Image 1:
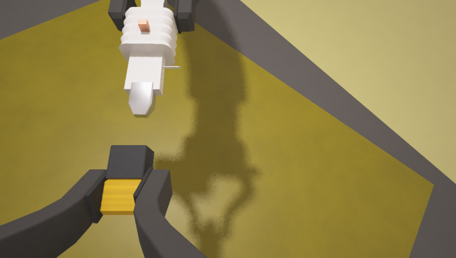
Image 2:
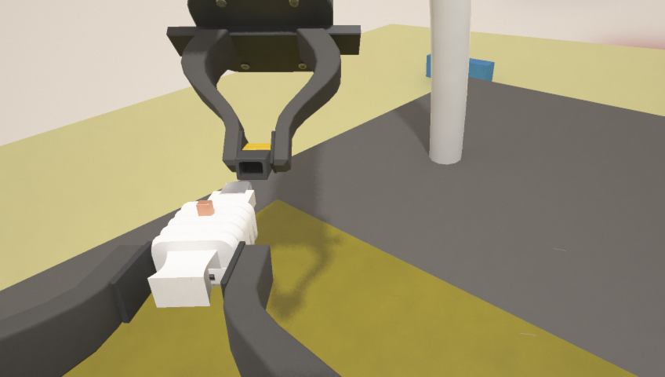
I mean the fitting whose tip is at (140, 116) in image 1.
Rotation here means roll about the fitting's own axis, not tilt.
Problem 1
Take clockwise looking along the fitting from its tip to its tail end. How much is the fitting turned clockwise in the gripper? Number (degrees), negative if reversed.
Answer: 1
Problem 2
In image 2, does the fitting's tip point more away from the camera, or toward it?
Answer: Away
